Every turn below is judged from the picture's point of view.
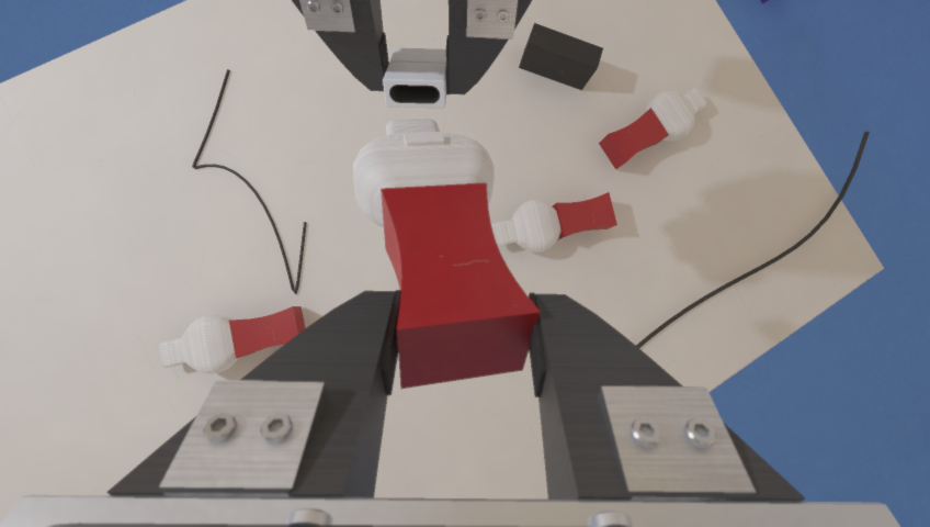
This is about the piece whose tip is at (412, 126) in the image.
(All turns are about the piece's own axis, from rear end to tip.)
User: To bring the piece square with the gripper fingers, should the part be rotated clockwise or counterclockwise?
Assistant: Counterclockwise
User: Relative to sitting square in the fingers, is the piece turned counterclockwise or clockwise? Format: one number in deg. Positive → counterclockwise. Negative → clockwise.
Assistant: -3
